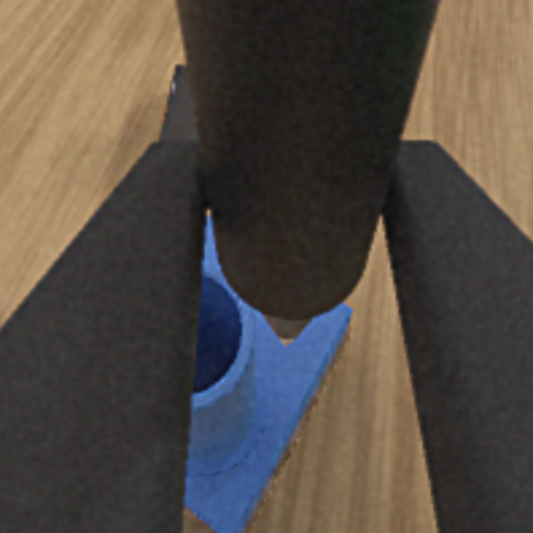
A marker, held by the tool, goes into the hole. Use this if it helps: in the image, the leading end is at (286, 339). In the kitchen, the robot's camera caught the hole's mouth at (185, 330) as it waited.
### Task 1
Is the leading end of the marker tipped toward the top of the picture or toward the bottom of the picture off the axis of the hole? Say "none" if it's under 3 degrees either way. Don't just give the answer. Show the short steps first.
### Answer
Leading end at (286, 339)
50 mm back along its center line: (294, 187)
If it were straight, that would be at (298, 188)
The difference has a component of 0.7 px toward the top of the picture
At about 10.18 px/mm, that's 0.7 / 10.18 = 0.1 mm
Its rear end leans asin(0.1 / 50) = 0° that way
So: none

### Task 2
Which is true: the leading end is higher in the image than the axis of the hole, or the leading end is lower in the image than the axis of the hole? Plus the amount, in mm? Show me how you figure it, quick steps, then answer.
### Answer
Leading end at (286, 339), hole at (185, 330)
Gap along the axis ≈ 0.2 mm
Pushed straight in, it lands at (286, 339)
Its miss has a component of 9.7 px toward the bottom of the picture
Scale that way ≈ 7.37 px/mm
Offset = 9.7 / 7.37 = 1.3 mm
So: lower, 1.3 mm

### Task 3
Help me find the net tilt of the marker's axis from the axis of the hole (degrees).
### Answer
0 degrees
